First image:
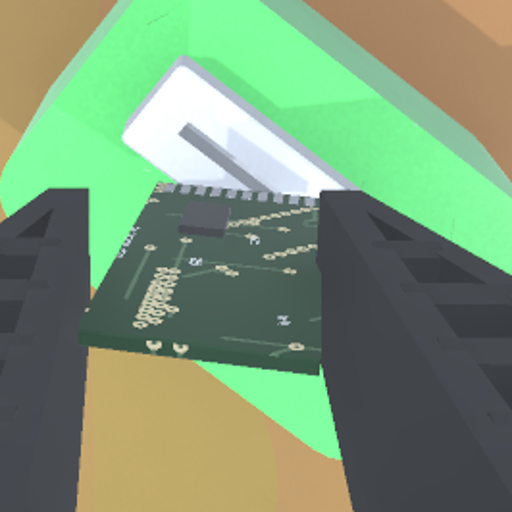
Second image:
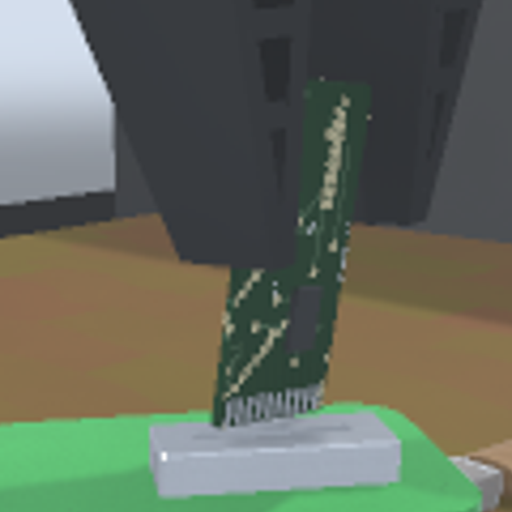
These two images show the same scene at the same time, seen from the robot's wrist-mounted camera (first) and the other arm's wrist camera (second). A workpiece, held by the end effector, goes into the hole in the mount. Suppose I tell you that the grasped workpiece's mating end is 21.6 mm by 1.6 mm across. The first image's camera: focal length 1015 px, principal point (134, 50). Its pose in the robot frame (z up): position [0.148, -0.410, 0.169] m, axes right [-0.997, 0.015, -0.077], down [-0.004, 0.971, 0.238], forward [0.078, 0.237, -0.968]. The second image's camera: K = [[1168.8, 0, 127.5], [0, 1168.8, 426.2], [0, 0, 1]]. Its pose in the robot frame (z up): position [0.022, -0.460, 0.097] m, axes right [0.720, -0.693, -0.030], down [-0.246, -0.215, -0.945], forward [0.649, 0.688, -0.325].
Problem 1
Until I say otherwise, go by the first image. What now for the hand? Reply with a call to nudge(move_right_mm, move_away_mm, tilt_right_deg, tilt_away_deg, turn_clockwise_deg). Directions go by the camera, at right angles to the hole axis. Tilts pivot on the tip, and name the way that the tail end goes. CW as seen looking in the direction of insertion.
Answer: nudge(1.5, -1.7, 6, 5, 35)
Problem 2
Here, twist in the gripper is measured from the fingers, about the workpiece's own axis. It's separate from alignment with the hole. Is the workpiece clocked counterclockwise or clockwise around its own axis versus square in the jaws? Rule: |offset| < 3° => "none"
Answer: none
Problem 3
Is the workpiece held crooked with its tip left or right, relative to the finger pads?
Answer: right
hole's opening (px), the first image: (249, 178)
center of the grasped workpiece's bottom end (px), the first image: (238, 195)
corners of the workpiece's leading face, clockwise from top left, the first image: (158, 181), (322, 197), (321, 209), (157, 192)
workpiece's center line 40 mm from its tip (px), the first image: (203, 322)
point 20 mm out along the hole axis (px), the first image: (255, 242)
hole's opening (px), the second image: (271, 432)
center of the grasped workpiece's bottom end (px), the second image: (267, 418)
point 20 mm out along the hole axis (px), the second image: (273, 292)
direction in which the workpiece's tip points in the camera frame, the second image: [-0.10, 0.95, 0.31]
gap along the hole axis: 1.4 mm
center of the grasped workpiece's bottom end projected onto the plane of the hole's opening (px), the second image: (267, 427)
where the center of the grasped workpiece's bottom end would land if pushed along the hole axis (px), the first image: (238, 191)
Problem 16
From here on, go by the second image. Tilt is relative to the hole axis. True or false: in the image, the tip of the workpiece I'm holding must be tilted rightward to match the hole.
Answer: True
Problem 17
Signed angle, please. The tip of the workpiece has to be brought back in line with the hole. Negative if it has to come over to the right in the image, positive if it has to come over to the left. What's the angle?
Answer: -7°
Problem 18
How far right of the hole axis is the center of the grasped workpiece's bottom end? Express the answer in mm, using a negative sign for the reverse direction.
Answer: -0.6
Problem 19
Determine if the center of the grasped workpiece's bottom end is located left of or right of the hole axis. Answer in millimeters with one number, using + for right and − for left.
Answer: -0.6
